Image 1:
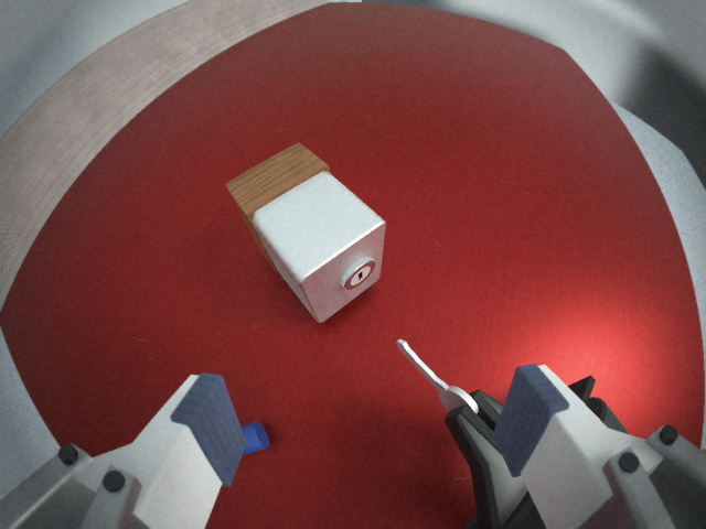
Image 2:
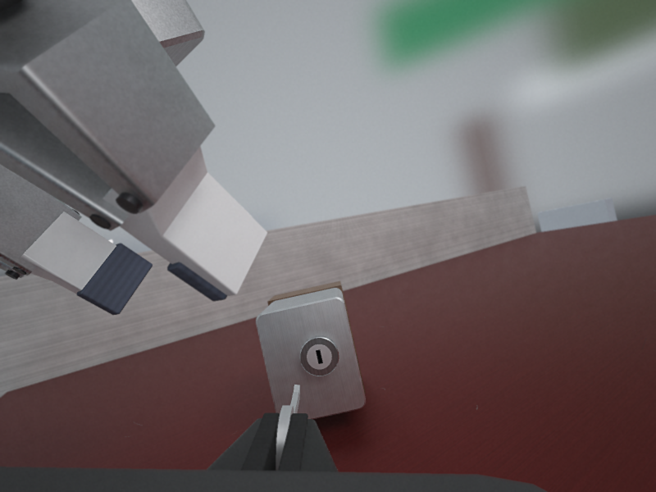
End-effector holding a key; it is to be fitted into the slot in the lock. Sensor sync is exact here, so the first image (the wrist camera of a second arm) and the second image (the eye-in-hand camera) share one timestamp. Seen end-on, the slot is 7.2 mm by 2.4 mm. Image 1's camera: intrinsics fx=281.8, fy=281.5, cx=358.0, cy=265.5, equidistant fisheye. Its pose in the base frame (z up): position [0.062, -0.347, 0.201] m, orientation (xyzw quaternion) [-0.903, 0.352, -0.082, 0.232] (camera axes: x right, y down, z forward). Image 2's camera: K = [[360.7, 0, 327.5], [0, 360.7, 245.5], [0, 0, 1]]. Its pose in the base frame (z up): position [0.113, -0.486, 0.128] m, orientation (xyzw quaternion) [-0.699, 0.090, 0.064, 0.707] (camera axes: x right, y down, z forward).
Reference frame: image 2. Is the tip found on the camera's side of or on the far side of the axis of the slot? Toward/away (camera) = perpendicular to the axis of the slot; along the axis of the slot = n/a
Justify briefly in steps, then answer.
Image 2: tip at (297, 389), slot at (319, 356)
Image 1: tip at (398, 340), slot at (360, 275)
Let g be the gap along the axis, d the offset away from image 2's camera, and s the offset to the right in image 2
s ≈ -7.2 mm
In image 2 it looks 13.6 mm out along the axis: 0.29 g + 0.96 d + 0.06 s = 13.6
In image 1 it looks 33.4 mm out along the axis: 0.94 g + 0.27 d + 0.22 s = 33.4
Solving: g = 36.2 mm, d = 3.7 mm
=> Far side

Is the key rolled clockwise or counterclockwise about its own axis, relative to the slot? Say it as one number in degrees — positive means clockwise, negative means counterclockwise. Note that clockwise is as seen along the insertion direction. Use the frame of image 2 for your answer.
+13

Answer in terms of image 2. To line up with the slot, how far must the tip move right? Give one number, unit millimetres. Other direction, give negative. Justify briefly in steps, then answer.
Tip at (297, 389), slot at (319, 356)
Gap along the axis ≈ 36.3 mm
Pushed straight in, it lands at (304, 361)
Its miss has a component of 14.0 px left
Scale that way ≈ 1.95 px/mm
Offset = 14.0 / 1.95 = 7.2 mm
=> +7.2
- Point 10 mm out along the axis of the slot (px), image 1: (373, 290)
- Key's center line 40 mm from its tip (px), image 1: (457, 402)
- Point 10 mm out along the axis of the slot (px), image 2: (318, 363)
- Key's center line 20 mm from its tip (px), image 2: (292, 410)
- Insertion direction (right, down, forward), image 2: [0.01, 0.01, 1.00]
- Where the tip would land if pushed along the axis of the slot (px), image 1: (348, 285)
